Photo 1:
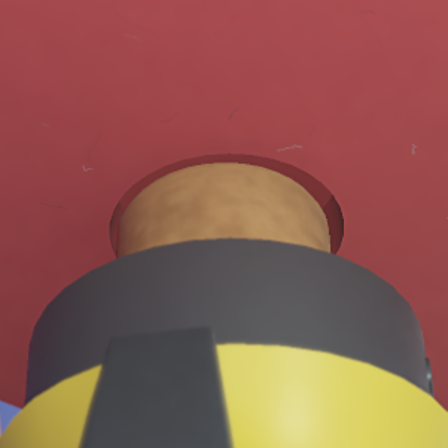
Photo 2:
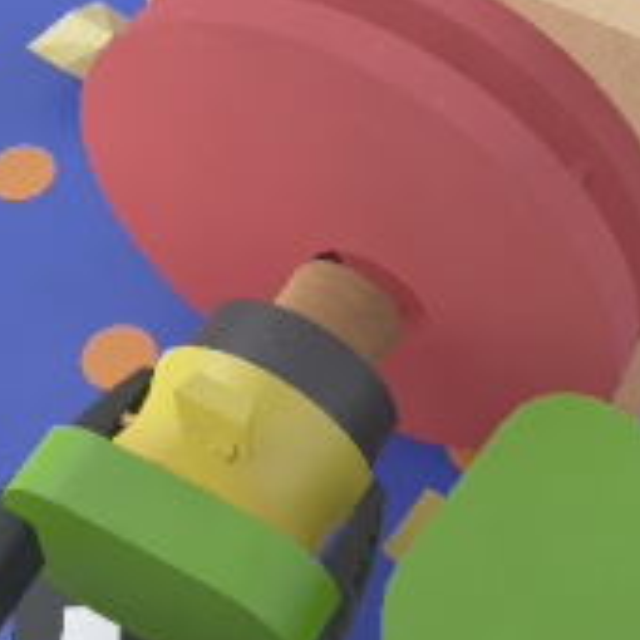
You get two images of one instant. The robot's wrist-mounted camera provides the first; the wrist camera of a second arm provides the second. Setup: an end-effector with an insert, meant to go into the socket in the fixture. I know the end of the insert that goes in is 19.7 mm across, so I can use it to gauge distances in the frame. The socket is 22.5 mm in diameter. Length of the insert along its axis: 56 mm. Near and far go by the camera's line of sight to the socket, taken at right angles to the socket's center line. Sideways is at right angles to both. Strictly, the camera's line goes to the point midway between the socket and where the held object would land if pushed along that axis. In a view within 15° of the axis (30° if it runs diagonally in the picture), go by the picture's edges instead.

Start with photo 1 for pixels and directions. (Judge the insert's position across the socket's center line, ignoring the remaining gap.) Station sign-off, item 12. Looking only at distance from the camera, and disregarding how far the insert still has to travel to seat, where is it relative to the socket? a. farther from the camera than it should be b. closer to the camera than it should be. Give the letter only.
b

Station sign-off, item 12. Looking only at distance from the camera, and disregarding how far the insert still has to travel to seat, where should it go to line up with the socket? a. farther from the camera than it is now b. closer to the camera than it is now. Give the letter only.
a

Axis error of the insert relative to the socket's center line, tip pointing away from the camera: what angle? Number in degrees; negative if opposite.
0.0

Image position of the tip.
(222, 231)

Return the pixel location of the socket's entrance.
(226, 234)

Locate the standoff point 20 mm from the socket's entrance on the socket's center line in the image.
(231, 412)

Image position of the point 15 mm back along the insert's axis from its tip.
(225, 364)

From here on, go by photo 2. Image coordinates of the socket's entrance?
(369, 299)

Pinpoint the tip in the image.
(350, 300)

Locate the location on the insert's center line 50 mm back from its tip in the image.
(173, 566)

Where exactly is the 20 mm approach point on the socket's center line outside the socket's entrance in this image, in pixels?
(304, 397)

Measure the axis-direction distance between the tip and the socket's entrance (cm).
0.17 cm

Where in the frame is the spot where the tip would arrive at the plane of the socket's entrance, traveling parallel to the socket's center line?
(355, 292)

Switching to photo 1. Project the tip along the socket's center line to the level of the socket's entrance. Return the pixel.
(222, 217)

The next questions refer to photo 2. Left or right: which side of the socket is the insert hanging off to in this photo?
left

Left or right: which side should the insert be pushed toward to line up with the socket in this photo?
right
